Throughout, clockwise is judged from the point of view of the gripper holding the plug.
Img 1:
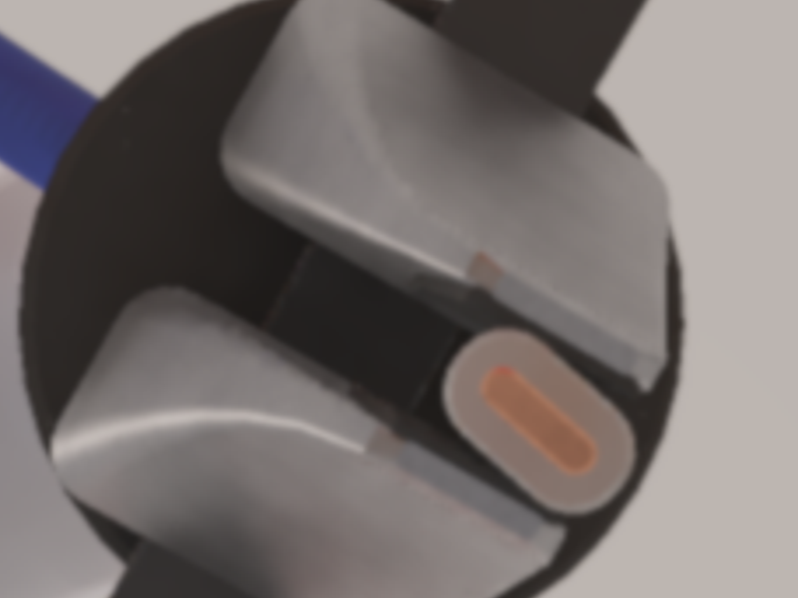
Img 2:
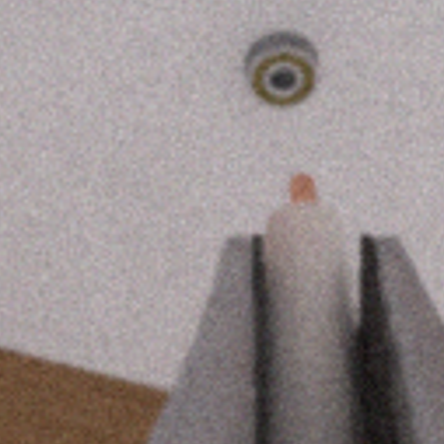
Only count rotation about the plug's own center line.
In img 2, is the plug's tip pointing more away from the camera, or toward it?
away
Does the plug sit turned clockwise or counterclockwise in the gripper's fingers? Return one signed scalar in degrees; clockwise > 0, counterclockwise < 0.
-11
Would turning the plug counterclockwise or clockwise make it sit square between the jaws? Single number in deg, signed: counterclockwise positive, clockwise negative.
-11
